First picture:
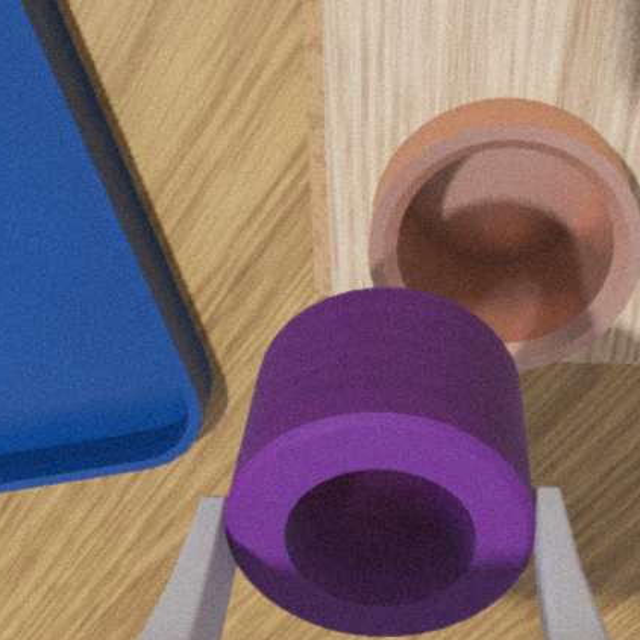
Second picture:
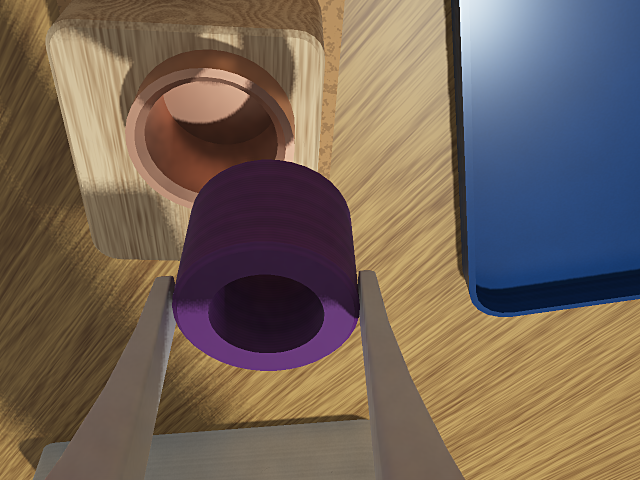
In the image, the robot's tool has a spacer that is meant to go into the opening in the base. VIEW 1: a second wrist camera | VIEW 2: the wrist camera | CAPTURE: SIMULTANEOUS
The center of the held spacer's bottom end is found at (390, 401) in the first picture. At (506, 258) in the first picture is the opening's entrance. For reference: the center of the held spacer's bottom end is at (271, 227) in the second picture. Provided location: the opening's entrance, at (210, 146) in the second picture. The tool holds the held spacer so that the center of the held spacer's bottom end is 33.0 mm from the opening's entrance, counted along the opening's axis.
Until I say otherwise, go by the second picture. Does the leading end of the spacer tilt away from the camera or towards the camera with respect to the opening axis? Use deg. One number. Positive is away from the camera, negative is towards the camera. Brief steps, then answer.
Leading end at (271, 227)
20 mm back along its center line: (267, 298)
If it were straight, that would be at (267, 298)
The difference has a component of 0.0 px towards the camera
At about 3.96 px/mm, that's 0.0 / 3.96 = 0.0 mm
Its rear end leans asin(0.0 / 20) = 0° that way
Answer: 0
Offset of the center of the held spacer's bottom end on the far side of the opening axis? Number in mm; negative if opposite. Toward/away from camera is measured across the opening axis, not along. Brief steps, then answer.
The second picture: leading end at (271, 227), opening at (210, 146)
The first picture: leading end at (390, 401), opening at (506, 258)
Let g be the gap along the axis, d the offset away from the second picture's camera, and s the offset to the right in the second picture
s ≈ 15.4 mm
In the second picture it looks 13.0 mm out along the axis: 0.54 g + 0.84 d - 0.08 s = 13.0
In the first picture it looks 15.5 mm out along the axis: 0.48 g - 0.83 d - 0.27 s = 15.5
Solving: g = 33.3 mm, d = -4.4 mm
Answer: -4.4
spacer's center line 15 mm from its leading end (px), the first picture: (384, 483)
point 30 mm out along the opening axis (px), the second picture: (195, 224)
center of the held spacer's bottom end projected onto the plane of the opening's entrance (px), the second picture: (276, 140)
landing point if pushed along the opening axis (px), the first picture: (398, 268)
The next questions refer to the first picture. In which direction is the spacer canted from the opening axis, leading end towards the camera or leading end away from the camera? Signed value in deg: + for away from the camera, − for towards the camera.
0
